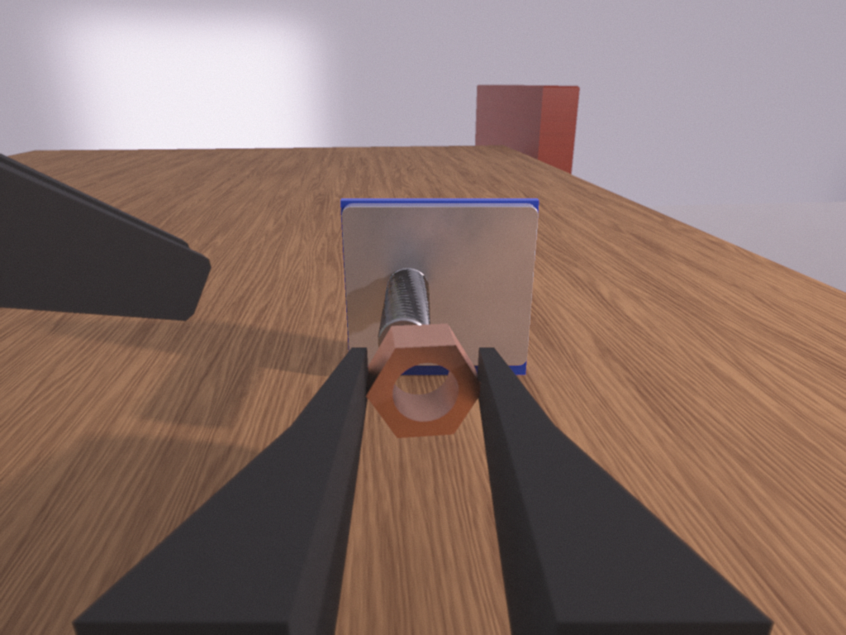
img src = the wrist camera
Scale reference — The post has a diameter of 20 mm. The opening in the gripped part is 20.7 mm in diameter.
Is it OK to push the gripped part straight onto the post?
No. Swing the gripped part's tail end 7° left, pivoting on its leading end. Shift the gripped part 5.9 mm left and 1.2 mm towards the camera. Then push it straight on.
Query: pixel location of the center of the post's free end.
[403, 343]
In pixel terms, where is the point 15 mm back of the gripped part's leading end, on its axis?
[425, 389]
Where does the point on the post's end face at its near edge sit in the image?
[404, 320]
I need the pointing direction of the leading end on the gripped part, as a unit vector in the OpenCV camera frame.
[-0.12, -0.38, 0.92]
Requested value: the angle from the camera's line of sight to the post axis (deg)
25°
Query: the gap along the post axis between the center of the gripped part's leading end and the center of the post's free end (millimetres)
16.9 mm
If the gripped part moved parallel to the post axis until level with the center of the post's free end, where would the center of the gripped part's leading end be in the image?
[420, 346]
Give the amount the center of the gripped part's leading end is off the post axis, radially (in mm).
6.1 mm
